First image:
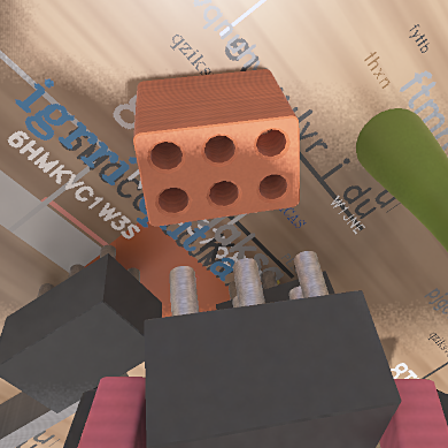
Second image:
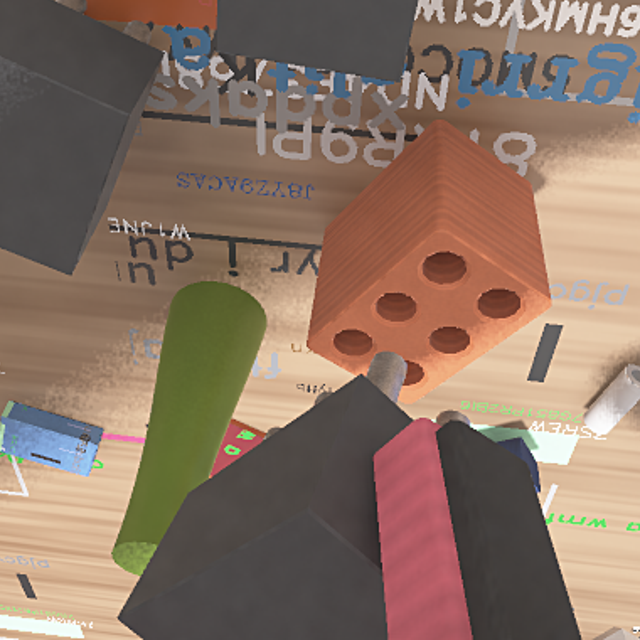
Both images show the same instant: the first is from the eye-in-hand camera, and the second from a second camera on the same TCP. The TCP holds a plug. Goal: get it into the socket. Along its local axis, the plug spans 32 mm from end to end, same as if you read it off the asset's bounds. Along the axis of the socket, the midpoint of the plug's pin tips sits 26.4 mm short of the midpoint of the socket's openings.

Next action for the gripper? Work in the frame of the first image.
Tilt the plug's rear end 14° closer to the camera, pivoting on its leading end. Twist it 3° counterclockwise, as seen from its rear end. Shift the plug 10.4 mm closer to the camera. Then guide it straight in.
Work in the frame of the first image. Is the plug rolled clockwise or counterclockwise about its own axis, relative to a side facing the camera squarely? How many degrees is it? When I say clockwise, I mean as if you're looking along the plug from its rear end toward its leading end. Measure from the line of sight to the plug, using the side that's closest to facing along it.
Clockwise, 7°
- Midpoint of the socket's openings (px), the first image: (222, 173)
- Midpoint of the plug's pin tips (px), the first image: (244, 283)
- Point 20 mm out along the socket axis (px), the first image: (233, 223)
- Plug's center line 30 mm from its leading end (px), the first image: (272, 440)
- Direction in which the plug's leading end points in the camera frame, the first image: [-0.19, -0.69, 0.69]
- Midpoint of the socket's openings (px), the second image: (423, 327)
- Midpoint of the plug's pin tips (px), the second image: (362, 431)
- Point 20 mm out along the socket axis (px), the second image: (422, 424)
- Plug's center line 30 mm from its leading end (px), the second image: (293, 624)
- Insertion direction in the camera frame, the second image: [0.11, -0.64, 0.76]
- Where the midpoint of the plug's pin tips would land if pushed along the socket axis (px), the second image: (373, 300)
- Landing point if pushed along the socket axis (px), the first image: (228, 210)
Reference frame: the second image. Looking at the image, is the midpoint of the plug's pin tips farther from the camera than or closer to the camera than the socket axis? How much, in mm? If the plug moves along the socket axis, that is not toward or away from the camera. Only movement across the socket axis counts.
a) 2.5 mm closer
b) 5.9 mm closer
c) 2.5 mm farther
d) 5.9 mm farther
b
